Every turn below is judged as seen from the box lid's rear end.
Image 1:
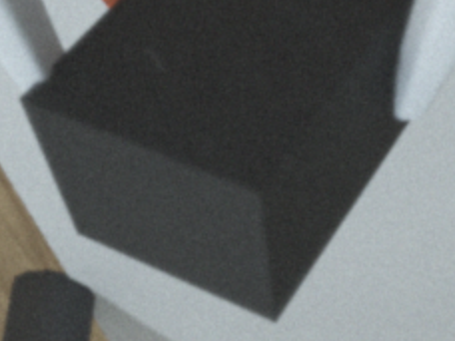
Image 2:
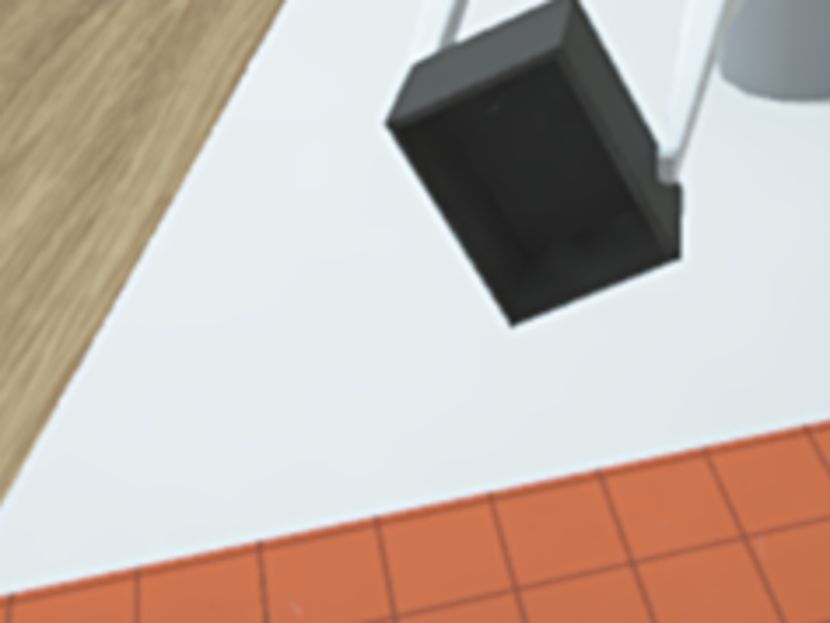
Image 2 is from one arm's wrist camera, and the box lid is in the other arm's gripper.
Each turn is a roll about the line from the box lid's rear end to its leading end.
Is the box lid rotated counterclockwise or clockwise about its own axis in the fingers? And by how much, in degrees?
clockwise, 30 deg

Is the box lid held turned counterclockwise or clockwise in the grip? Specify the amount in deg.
clockwise, 30 deg
